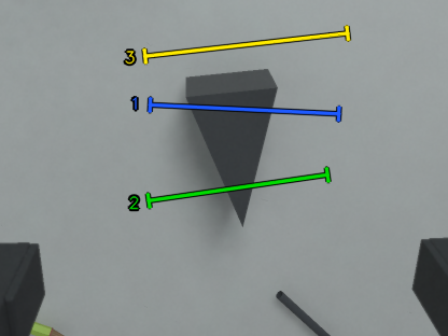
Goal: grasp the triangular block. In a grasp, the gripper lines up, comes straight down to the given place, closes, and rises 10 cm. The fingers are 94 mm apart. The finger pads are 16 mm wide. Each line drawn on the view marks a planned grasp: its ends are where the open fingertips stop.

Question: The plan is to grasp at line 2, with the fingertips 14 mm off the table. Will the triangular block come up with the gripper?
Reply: Yes
